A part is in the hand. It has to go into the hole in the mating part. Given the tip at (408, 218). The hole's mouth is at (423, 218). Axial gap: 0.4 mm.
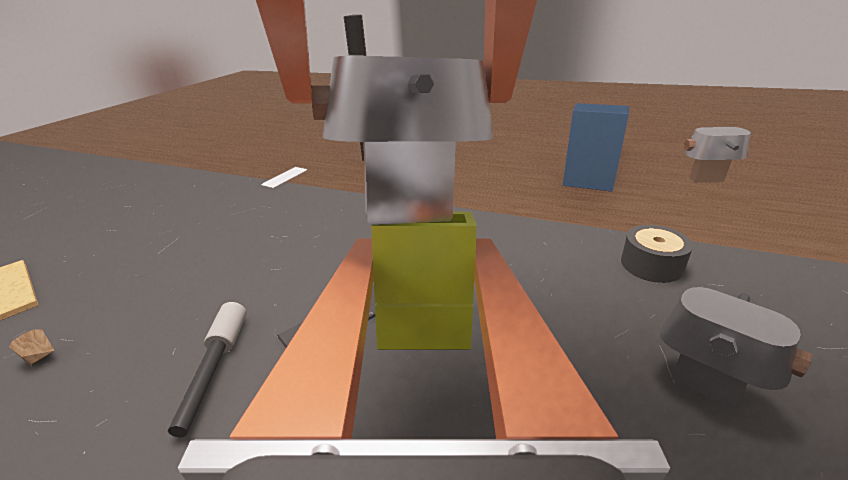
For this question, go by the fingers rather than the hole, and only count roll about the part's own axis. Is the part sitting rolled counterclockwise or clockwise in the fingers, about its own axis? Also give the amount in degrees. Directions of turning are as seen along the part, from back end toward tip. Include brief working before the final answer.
Across its tip, its midline runs from (368, 220) to (446, 217)
Square in the fingers, that would run from (368, 220) to (446, 216)
So it's rolled about 2° clockwise
Final answer: Clockwise, 2°

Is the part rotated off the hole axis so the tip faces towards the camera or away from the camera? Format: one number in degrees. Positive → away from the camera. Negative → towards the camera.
-1

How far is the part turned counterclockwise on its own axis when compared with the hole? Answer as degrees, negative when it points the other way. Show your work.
Across its tip, its midline runs from (368, 220) to (446, 217)
Matched to the hole, that would run from (369, 218) to (447, 219)
So it's rolled about 11° counterclockwise
Final answer: 11

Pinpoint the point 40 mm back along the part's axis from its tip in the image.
(409, 79)

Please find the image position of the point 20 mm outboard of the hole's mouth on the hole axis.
(423, 153)

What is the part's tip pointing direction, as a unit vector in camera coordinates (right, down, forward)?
[-0.02, 0.94, 0.34]

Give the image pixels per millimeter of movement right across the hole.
3.2

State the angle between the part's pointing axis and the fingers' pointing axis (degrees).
3°

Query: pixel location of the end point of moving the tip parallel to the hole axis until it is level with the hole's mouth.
(408, 219)

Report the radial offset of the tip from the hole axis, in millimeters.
5.0 mm
